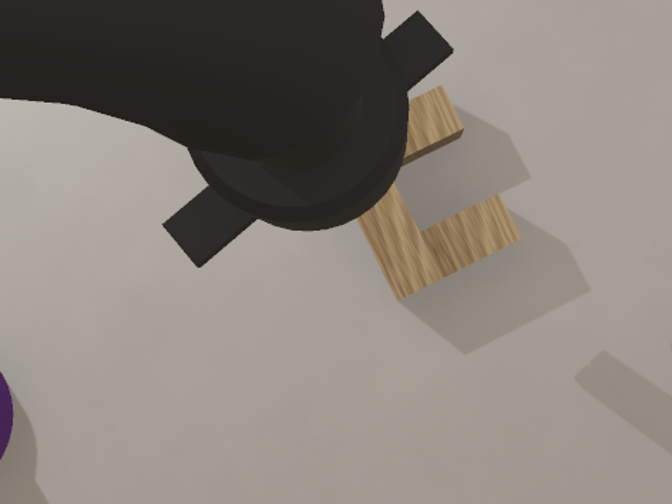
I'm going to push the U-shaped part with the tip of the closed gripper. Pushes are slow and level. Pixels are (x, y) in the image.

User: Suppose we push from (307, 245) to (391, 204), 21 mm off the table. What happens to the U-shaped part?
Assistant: It slides along with almost no turn.
